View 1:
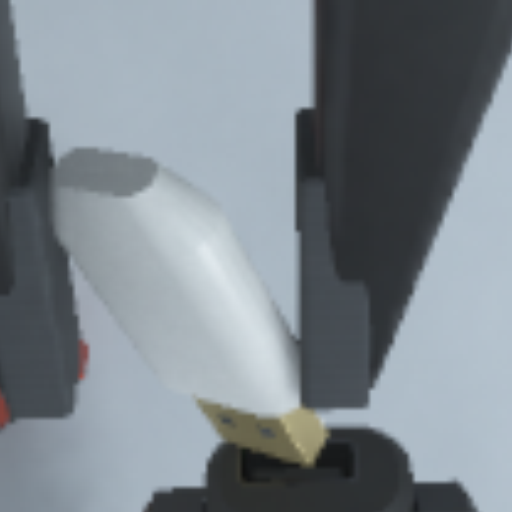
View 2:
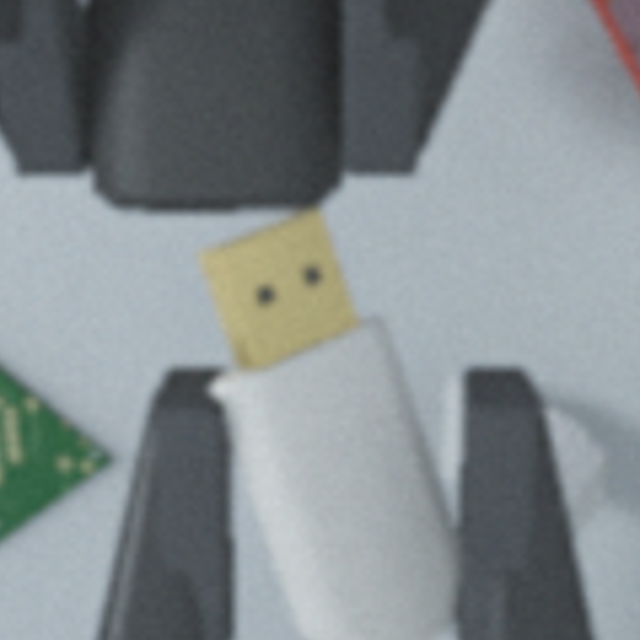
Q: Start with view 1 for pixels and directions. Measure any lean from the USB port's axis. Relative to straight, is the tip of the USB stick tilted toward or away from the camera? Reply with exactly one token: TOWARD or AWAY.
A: AWAY

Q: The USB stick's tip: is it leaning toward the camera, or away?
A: away

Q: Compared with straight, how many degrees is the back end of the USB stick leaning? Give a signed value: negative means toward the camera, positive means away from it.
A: -3.4°

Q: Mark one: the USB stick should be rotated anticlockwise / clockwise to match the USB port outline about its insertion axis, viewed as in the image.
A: anticlockwise

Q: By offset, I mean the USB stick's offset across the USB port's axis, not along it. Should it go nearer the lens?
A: Yes

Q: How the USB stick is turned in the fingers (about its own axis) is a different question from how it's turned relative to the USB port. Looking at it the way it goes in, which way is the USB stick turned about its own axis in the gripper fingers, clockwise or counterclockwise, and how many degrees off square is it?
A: 30.8° clockwise

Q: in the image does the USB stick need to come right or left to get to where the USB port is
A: right

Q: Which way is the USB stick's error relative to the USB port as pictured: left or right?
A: Left

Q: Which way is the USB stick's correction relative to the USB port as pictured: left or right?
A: Right

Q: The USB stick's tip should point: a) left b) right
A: a
